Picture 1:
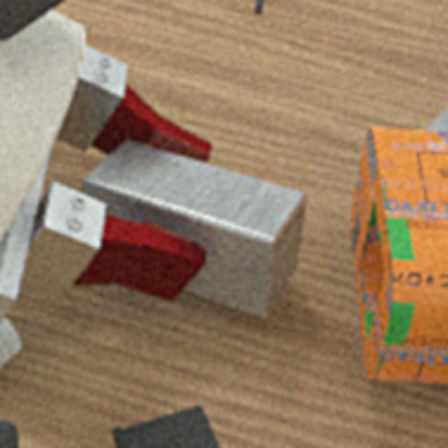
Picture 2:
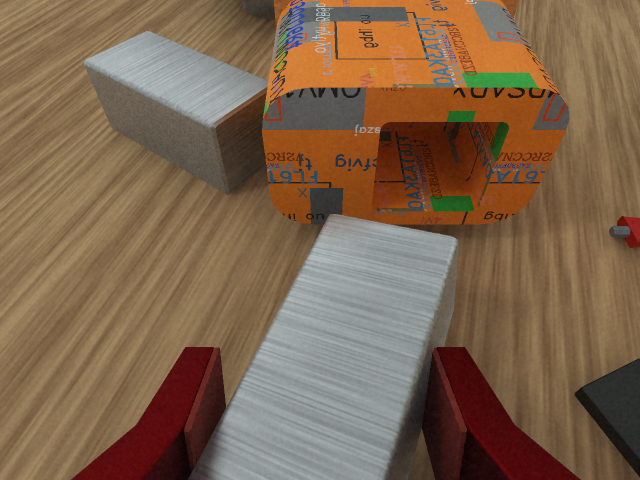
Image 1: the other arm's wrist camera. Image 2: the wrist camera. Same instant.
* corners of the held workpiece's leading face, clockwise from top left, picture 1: (307, 196), (297, 267), (266, 316), (275, 242)

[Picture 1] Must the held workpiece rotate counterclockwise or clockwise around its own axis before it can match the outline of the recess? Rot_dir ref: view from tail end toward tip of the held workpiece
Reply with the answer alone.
clockwise

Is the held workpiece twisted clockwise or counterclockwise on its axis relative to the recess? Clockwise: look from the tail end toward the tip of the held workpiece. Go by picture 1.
counterclockwise
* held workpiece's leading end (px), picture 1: (287, 255)
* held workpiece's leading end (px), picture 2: (394, 262)
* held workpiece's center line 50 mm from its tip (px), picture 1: (142, 209)
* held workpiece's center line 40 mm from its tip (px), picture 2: (331, 424)
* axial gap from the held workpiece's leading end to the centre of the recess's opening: 23 mm
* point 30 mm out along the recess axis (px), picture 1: (268, 263)
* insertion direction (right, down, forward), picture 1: [1.00, 0.06, 0.03]
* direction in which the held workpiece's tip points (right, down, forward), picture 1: [0.91, 0.27, -0.31]
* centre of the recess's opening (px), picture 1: (370, 269)
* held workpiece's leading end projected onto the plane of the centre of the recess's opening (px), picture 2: (385, 194)

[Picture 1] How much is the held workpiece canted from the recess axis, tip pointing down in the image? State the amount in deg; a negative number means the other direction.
14

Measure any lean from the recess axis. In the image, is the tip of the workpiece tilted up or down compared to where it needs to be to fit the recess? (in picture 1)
down

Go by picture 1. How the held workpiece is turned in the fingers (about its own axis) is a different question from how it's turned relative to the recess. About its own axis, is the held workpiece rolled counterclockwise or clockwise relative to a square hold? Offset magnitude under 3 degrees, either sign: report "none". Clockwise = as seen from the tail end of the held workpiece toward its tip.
counterclockwise
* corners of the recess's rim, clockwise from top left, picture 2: (381, 121), (511, 121), (477, 211), (370, 211)
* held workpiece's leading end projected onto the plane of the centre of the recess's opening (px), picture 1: (362, 260)
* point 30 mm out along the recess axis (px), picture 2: (456, 263)

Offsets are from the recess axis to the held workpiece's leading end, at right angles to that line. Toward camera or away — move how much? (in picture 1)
14 mm toward the camera.

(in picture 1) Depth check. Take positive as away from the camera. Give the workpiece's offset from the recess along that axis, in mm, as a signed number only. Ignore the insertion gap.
+14
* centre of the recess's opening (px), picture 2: (434, 171)

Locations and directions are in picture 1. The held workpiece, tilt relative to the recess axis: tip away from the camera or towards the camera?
towards

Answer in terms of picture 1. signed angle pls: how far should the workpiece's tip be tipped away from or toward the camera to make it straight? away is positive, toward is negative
+19°

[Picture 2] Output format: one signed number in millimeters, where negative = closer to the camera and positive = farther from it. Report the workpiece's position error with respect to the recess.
5

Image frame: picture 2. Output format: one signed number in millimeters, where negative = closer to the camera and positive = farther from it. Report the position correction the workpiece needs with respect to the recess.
-5
